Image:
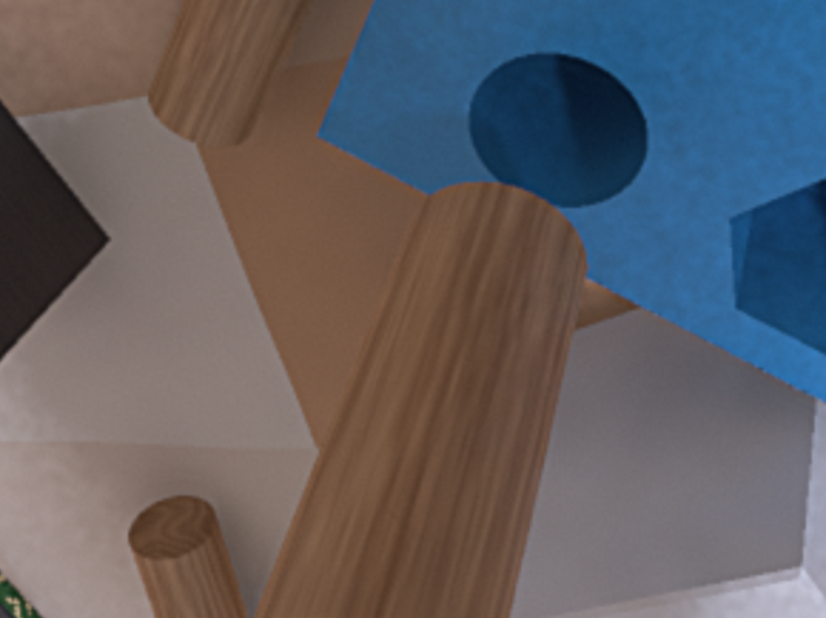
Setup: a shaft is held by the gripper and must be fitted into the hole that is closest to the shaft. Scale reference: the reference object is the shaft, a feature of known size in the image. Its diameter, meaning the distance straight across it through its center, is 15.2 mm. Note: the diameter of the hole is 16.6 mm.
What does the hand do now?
Swing the shaft's rear end 5° to the left and 6° nearer to the camera, pivoting on its tip. Shift the shaft 4 mm nearer to the camera. Then push it straight in.
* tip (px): (495, 252)
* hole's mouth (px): (555, 131)
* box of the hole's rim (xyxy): [468, 53, 648, 207]
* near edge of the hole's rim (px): (588, 60)
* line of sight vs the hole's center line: 30°
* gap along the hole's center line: 17 mm
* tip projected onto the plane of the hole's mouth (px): (537, 161)
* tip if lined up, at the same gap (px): (514, 221)
